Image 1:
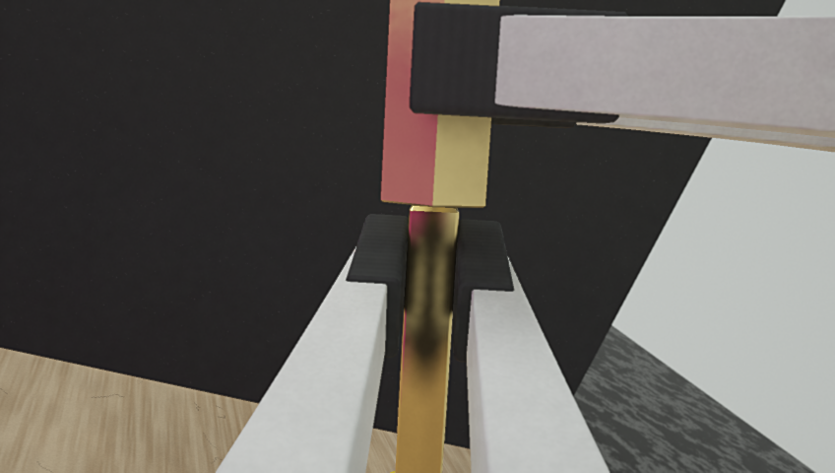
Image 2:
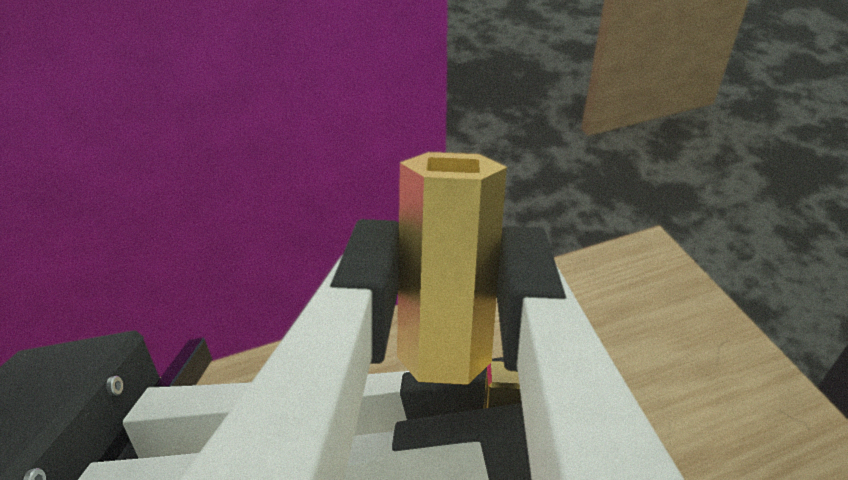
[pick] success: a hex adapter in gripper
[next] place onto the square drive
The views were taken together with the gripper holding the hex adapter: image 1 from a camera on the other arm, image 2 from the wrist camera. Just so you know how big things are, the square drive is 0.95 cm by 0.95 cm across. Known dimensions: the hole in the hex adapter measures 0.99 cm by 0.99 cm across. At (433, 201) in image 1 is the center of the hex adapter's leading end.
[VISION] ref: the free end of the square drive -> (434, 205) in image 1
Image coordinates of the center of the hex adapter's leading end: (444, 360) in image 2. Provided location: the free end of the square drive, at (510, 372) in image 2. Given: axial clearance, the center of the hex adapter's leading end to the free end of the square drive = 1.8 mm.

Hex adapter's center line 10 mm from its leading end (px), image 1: (436, 144)
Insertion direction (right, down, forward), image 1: [-0.05, 0.99, 0.14]
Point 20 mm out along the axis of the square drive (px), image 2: (517, 287)
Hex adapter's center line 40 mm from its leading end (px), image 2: (452, 179)
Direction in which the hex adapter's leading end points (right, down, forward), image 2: [-0.03, 0.93, 0.37]
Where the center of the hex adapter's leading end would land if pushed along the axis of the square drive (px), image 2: (443, 367)
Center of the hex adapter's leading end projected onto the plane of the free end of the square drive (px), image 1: (432, 212)
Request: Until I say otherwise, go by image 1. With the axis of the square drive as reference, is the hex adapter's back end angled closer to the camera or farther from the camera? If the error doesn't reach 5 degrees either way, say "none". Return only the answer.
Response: none
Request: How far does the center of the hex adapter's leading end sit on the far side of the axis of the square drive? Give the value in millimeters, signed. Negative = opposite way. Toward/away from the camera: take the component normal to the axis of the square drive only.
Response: -14.1
